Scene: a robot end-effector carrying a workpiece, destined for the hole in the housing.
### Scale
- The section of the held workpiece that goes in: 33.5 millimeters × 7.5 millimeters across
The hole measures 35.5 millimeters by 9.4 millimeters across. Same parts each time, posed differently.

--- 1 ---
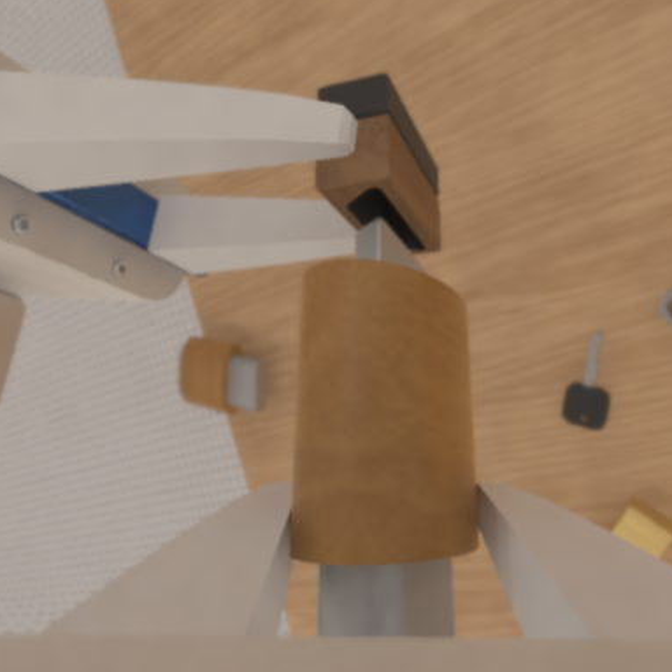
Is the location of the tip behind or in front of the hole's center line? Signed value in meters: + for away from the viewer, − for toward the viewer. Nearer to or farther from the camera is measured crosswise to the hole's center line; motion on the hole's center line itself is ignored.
0.000

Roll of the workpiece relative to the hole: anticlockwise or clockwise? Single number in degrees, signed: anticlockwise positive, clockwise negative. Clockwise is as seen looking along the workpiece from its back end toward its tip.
0

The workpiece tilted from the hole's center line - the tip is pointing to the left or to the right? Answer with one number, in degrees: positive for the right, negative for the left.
0
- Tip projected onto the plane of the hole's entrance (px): [389, 224]
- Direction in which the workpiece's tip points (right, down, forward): [0.01, -0.95, 0.33]

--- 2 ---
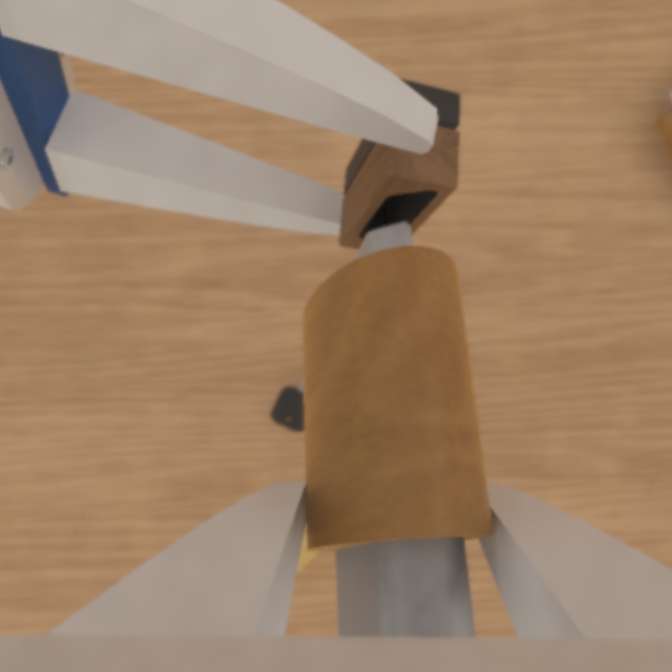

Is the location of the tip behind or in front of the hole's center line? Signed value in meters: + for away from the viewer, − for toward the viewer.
-0.001

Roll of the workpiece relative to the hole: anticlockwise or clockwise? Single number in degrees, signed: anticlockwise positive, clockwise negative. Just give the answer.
2

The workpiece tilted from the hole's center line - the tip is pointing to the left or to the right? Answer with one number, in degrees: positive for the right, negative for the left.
-8
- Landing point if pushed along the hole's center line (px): [374, 217]
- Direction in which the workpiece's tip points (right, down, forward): [-0.06, -0.90, 0.43]

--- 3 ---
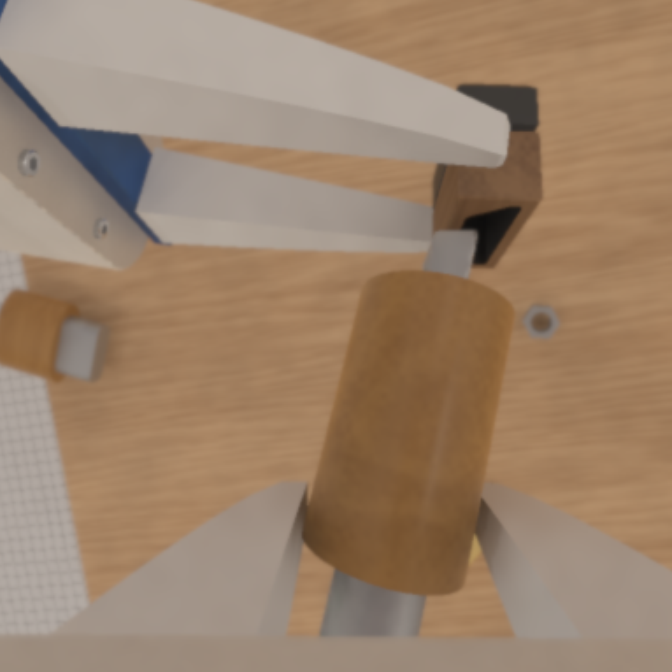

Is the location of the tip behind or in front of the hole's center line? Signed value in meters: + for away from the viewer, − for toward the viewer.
-0.001

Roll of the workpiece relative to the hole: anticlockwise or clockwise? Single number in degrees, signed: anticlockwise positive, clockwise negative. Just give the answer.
0

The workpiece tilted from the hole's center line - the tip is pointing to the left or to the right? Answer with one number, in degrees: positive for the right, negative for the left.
12
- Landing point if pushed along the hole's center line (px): [446, 237]
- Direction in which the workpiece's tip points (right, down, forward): [0.24, -0.94, 0.23]

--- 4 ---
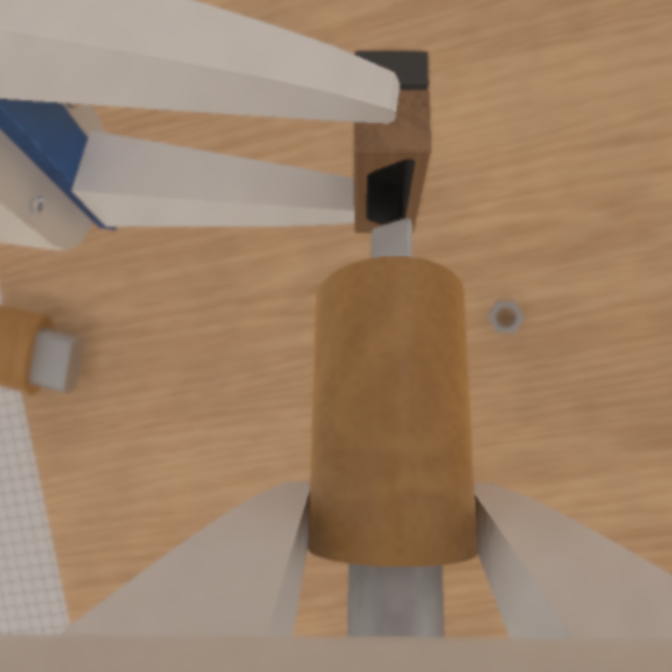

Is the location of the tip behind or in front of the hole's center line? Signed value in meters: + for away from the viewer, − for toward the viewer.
0.000

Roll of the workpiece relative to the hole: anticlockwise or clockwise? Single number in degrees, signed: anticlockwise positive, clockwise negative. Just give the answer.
0

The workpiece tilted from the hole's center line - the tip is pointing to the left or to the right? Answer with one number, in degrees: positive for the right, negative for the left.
0
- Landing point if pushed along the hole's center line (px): [387, 198]
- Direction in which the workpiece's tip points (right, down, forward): [0.01, -0.95, 0.33]

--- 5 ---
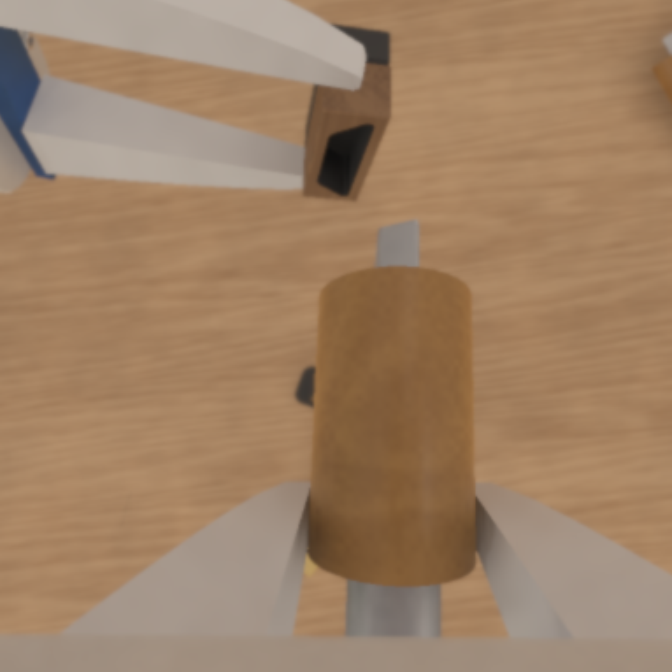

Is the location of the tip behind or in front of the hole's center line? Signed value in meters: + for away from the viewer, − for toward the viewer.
-0.013

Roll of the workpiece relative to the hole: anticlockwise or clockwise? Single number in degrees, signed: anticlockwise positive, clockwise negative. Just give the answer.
10

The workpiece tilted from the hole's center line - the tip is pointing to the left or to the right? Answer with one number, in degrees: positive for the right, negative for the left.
1
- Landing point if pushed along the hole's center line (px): [393, 133]
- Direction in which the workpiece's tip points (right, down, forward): [0.03, -0.97, 0.25]
